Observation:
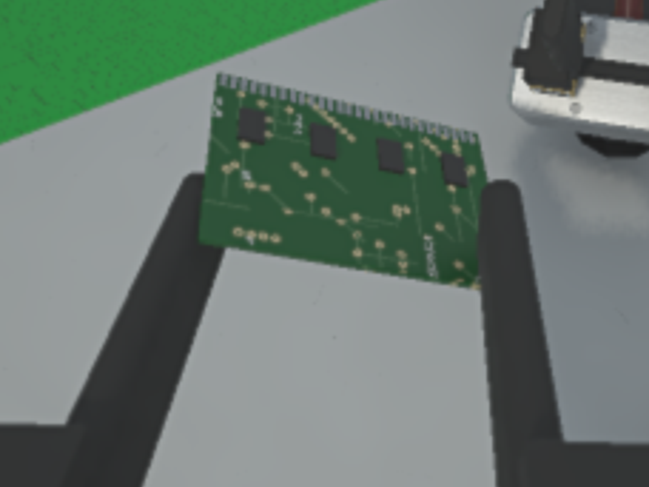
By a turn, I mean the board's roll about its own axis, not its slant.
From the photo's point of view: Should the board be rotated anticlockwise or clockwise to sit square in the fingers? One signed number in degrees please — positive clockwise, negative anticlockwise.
-21.1
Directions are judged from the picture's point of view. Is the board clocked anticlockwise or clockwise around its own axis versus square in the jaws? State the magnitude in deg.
21.1° clockwise
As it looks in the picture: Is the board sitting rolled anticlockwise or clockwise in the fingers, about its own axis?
Clockwise
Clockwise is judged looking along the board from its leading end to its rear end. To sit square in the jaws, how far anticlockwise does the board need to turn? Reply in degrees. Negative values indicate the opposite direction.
-21.1
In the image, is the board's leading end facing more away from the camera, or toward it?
Away
